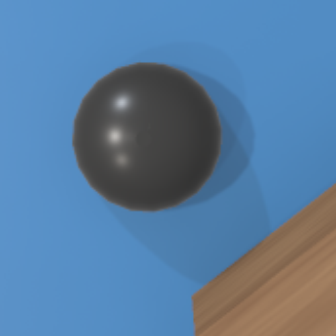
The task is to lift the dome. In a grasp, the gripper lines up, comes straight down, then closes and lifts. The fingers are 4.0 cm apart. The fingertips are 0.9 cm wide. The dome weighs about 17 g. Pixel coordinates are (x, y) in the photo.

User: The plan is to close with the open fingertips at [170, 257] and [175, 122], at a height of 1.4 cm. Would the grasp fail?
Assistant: Yes.
